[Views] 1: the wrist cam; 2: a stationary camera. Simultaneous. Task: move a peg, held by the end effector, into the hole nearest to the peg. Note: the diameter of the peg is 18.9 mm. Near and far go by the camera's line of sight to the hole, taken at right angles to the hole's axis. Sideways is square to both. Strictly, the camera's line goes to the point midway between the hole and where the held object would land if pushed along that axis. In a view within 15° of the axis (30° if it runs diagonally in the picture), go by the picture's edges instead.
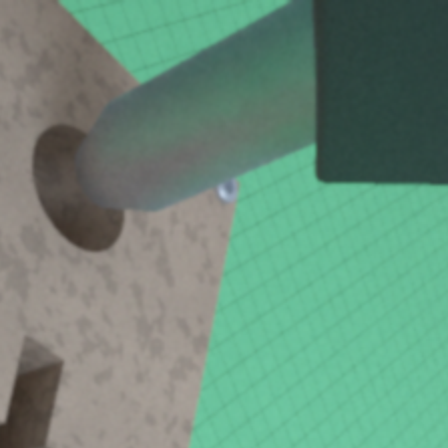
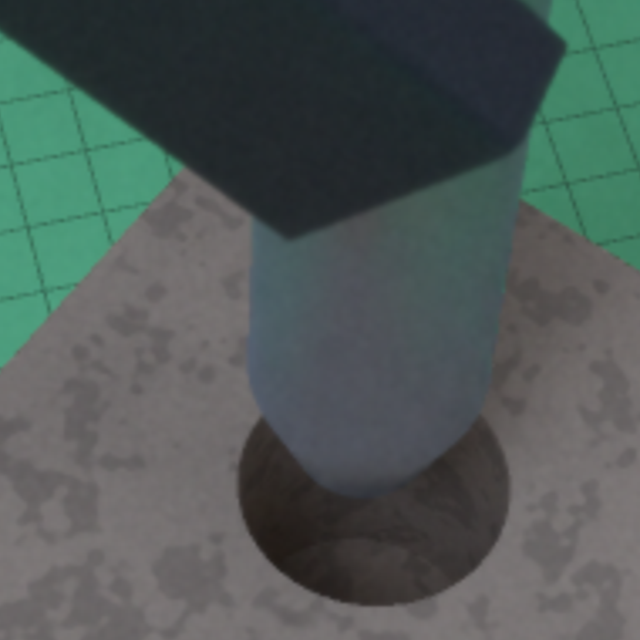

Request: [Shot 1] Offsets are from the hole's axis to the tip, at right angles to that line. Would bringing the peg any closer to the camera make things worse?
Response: Yes

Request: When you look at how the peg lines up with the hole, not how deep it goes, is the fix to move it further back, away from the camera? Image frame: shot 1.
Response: Yes

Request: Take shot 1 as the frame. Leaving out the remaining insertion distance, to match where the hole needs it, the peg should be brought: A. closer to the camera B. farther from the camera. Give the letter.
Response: B

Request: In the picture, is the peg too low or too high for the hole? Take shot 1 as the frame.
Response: It's too high in the picture.

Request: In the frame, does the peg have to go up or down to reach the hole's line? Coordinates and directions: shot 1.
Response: It has to go down in the frame.
